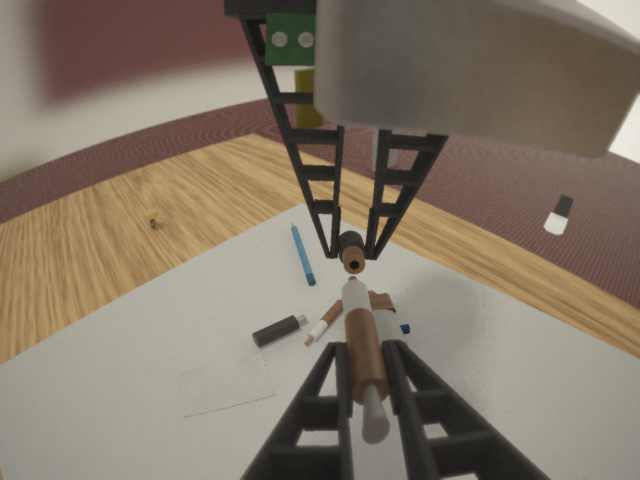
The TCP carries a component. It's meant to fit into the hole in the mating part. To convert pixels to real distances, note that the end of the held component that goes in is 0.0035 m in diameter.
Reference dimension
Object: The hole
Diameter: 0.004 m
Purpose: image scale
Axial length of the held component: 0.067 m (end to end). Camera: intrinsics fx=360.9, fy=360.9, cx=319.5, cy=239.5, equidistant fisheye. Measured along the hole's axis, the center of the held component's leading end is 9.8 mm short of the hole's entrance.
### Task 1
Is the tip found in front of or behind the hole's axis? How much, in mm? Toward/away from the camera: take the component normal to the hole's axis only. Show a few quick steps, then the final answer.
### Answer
Tip at (352, 279), hole at (354, 265)
Gap along the axis ≈ 9.8 mm
Pushed straight in, it lands at (350, 267)
Its miss has a component of 1.9 px away from the viewer
Scale that way ≈ 2.31 px/mm
Offset = 1.9 / 2.31 = 0.8 mm
So: Behind, 0.8 mm
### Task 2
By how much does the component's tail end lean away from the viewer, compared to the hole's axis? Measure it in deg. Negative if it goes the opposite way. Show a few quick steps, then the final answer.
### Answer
If it were straight, the component would be seen about 29° from end-on
It's seen about 29° from end-on
Its tail end leans 29 - 29 = 0°
So: 0
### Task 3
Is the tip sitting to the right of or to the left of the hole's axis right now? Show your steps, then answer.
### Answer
Tip at (352, 279), hole at (354, 265)
Gap along the axis ≈ 9.8 mm
Pushed straight in, it lands at (350, 267)
Its miss has a component of 4.5 px to the left
Scale that way ≈ 2.59 px/mm
Offset = 4.5 / 2.59 = 1.7 mm
So: Left
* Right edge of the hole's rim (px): (359, 264)
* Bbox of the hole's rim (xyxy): [349, 260, 359, 269]
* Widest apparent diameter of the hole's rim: 10 px
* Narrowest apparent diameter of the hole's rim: 9 px
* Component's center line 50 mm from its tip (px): (367, 376)
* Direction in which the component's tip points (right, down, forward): [0.00, -0.38, 0.93]
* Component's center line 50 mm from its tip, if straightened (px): (367, 376)
